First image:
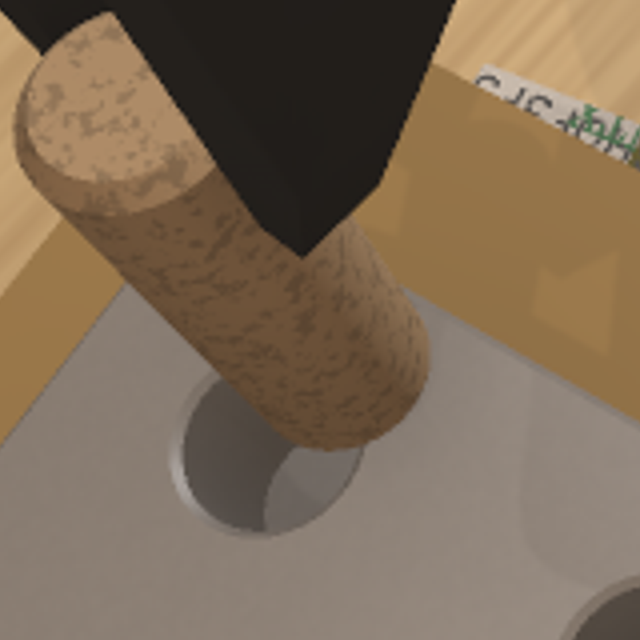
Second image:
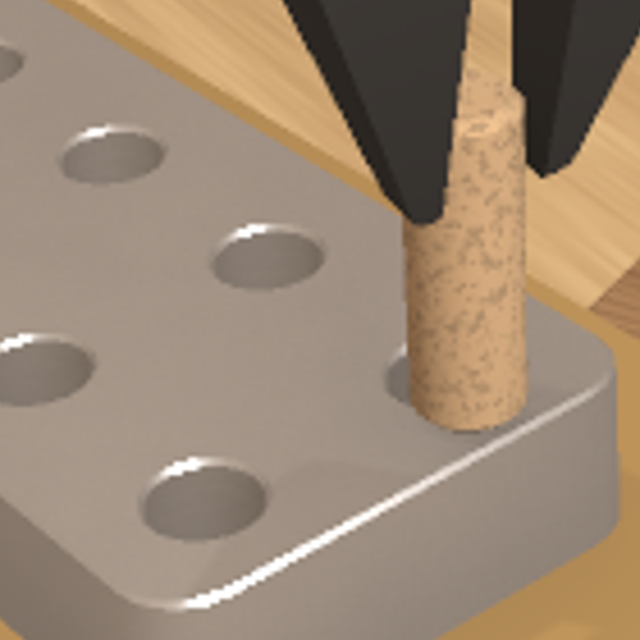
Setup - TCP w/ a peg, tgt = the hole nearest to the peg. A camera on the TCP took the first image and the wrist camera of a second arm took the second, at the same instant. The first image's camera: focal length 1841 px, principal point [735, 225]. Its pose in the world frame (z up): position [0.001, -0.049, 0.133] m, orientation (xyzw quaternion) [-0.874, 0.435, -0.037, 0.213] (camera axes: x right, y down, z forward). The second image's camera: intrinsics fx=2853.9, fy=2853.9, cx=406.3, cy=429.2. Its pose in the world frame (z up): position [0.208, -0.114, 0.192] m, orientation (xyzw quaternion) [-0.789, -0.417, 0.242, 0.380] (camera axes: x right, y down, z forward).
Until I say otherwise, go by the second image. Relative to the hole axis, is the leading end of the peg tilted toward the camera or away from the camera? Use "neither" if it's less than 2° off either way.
neither

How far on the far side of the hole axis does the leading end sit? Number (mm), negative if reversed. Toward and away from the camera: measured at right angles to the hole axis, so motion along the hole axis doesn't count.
-6.2

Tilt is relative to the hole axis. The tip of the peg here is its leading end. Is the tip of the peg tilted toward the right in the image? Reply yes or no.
no

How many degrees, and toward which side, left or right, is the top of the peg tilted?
2 degrees, right

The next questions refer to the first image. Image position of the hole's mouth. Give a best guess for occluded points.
[268, 438]

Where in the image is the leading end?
[347, 371]

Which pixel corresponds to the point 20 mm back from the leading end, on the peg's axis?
[239, 239]

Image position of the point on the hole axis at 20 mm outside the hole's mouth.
[140, 328]

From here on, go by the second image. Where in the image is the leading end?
[468, 403]

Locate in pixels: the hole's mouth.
[444, 372]

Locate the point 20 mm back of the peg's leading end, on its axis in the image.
[464, 238]

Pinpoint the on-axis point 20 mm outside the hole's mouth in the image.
[432, 206]

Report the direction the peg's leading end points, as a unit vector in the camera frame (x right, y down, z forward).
[0.03, 0.79, 0.61]

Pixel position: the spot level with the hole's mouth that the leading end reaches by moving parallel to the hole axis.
[468, 406]

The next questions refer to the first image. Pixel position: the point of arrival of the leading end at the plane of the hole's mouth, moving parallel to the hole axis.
[348, 372]
